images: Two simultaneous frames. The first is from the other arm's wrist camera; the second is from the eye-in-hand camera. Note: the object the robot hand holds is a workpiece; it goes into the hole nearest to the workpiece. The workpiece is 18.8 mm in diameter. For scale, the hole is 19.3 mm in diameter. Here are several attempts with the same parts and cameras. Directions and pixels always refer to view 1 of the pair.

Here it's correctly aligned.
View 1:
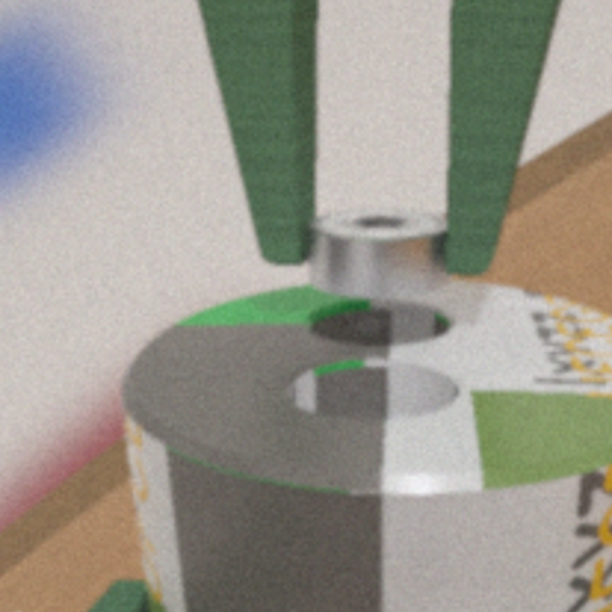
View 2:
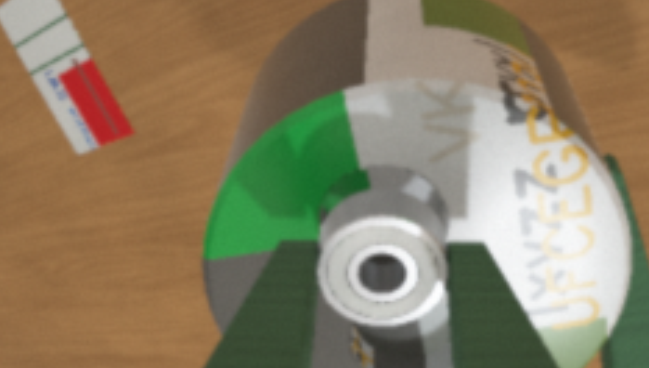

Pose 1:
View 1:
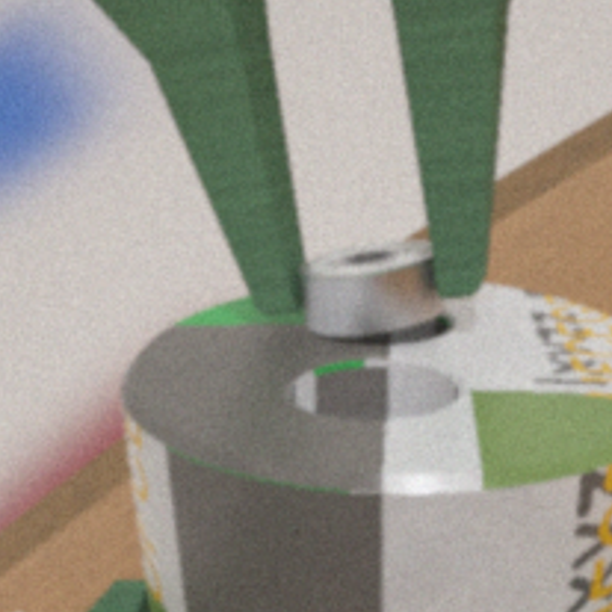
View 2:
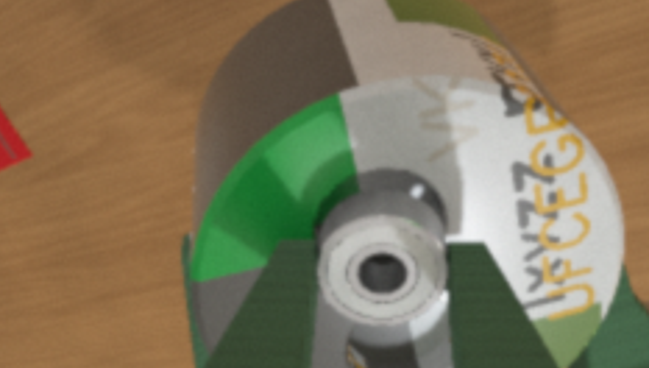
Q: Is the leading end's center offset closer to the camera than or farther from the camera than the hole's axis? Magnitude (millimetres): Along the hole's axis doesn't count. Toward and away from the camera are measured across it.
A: closer, 1.8 mm

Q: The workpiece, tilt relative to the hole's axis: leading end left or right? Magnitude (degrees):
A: right, 9.1°

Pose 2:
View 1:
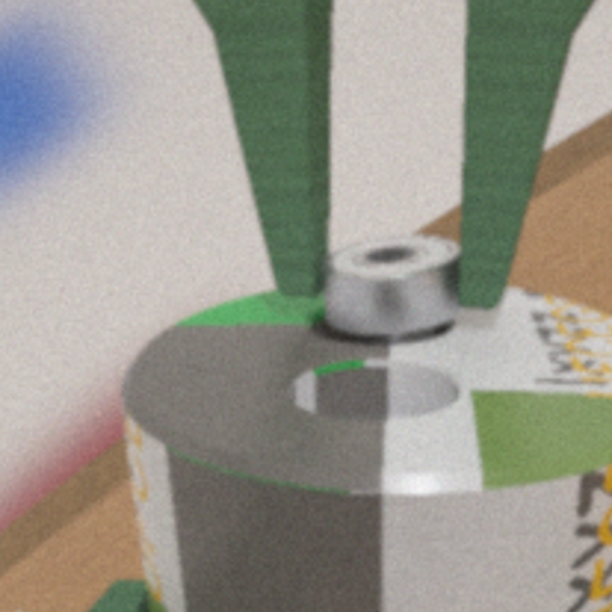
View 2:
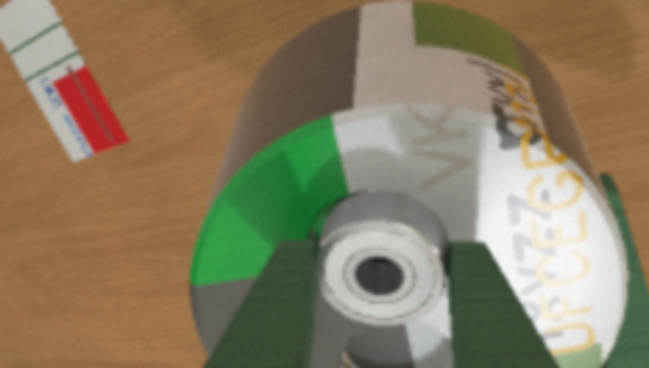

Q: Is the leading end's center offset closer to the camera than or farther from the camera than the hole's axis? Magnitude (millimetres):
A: farther, 1.4 mm

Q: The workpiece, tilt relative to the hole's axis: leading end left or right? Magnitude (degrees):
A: right, 6.6°

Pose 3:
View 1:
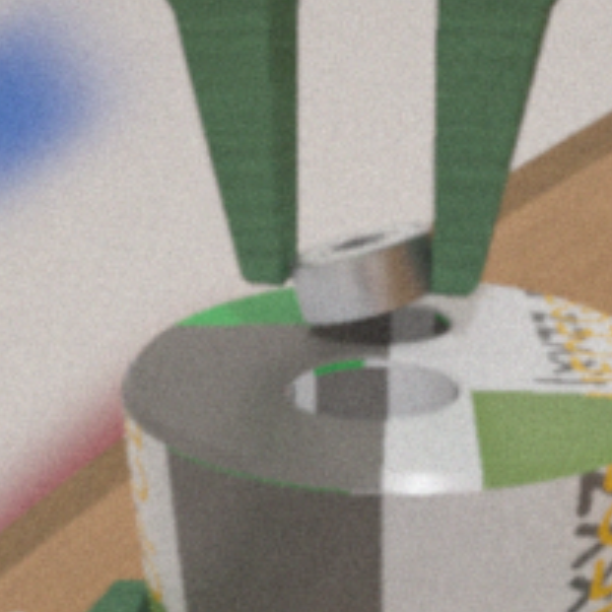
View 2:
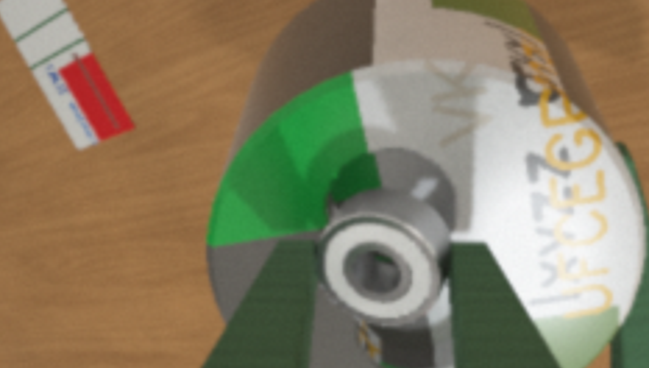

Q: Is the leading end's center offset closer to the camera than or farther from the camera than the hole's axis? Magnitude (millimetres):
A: closer, 3.6 mm

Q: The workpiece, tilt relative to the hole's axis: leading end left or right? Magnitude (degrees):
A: right, 15.1°

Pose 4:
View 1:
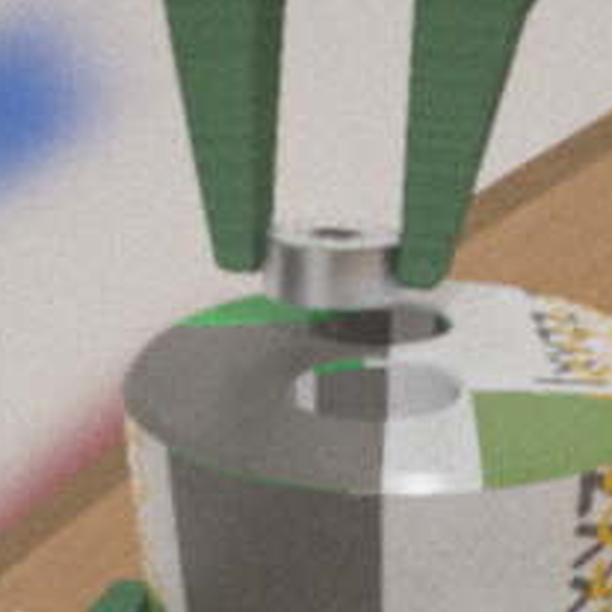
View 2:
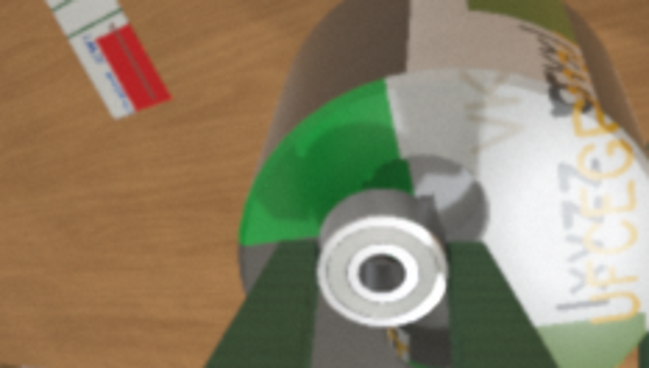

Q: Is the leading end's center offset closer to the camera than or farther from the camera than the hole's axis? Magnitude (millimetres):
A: closer, 1.1 mm

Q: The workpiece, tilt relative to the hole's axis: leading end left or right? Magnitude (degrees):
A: left, 3.0°

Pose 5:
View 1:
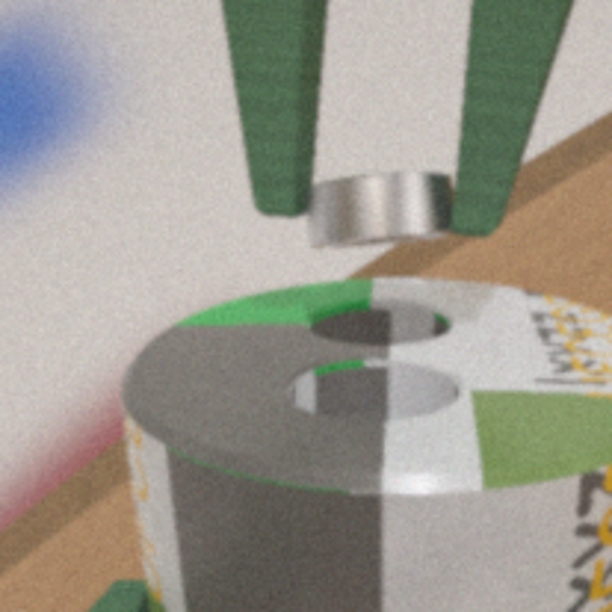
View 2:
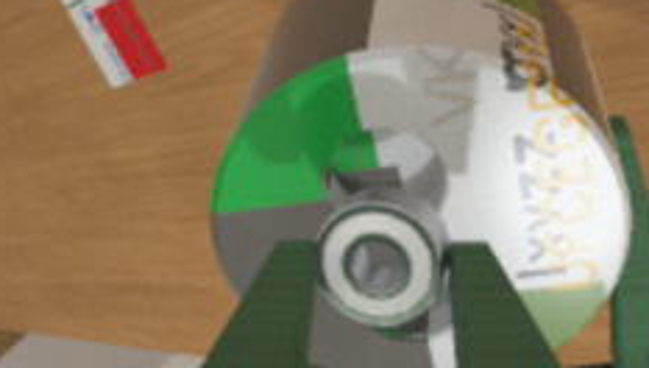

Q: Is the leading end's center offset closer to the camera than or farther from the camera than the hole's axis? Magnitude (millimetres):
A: closer, 3.4 mm

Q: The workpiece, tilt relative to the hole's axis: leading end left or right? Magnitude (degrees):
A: right, 5.9°
